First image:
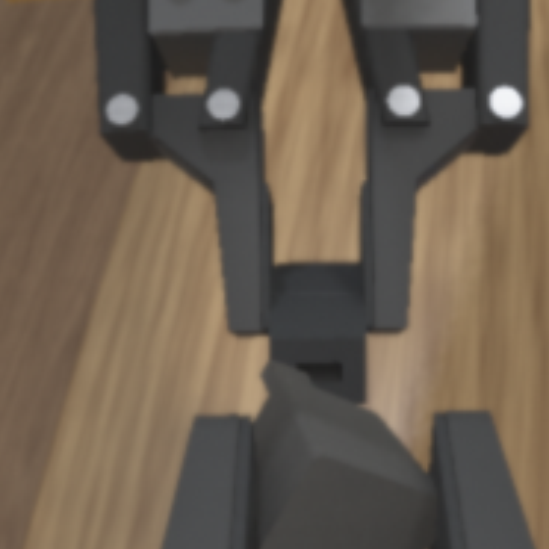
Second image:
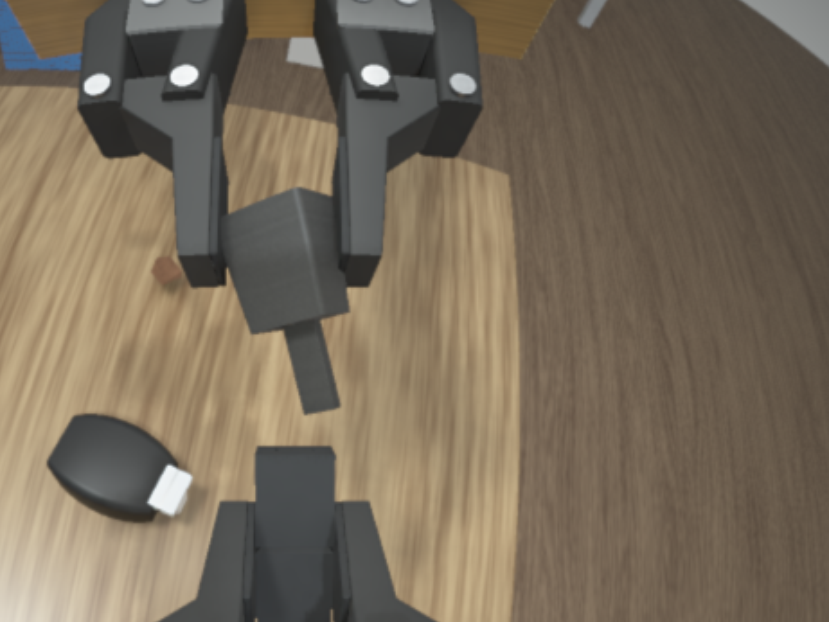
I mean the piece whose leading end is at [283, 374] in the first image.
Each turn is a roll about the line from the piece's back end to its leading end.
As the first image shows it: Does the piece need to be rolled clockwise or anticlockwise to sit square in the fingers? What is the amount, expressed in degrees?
anticlockwise, 31°
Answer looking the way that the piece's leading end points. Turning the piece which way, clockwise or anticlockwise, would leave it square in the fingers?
anticlockwise
